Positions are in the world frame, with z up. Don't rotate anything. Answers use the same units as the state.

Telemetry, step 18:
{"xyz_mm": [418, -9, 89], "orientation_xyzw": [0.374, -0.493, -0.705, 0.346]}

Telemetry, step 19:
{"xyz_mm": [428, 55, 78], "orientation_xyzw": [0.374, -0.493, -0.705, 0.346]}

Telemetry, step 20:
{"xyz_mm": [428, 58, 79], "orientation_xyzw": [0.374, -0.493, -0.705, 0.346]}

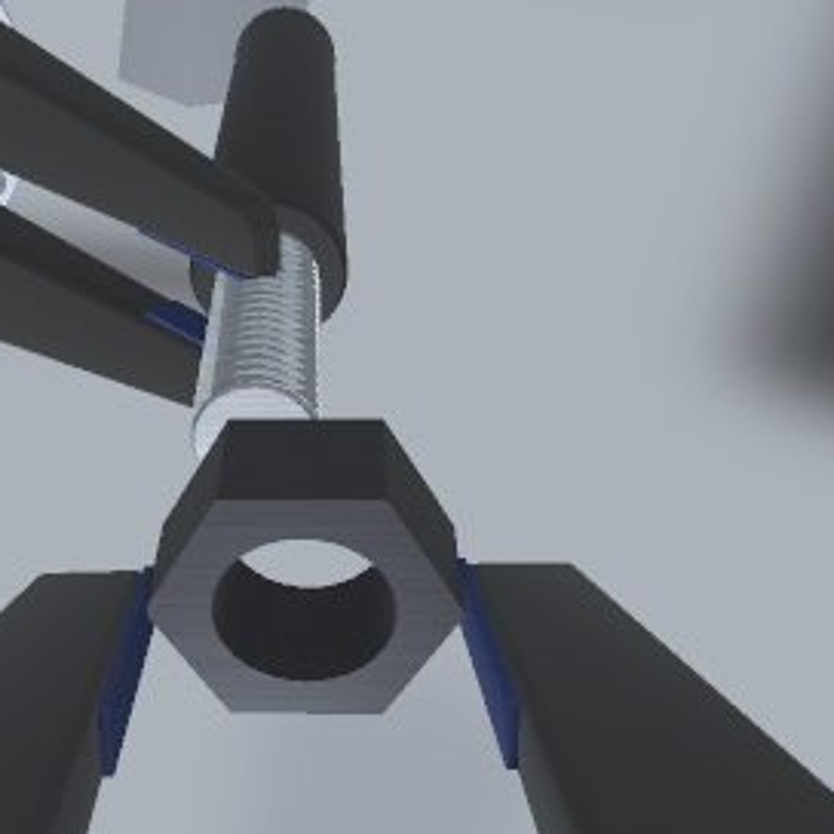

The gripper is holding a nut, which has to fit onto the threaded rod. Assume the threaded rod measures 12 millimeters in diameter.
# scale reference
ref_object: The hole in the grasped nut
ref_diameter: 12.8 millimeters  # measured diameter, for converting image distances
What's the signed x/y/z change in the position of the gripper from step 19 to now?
[0, 3, 1]
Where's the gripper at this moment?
[428, 58, 79]
